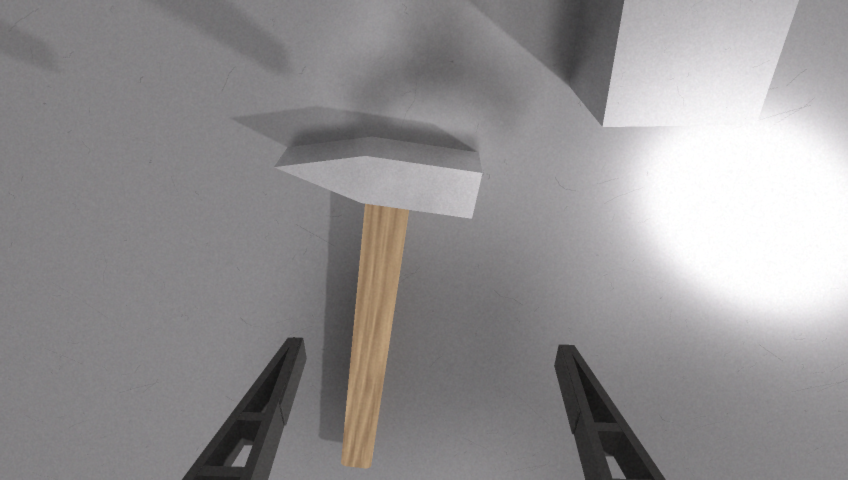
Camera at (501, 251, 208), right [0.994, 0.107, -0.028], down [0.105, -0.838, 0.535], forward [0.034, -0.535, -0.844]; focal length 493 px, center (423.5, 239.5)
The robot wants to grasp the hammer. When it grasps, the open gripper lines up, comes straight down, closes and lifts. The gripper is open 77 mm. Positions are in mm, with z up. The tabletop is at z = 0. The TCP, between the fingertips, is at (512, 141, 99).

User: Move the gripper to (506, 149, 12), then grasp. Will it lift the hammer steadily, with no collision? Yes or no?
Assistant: Yes
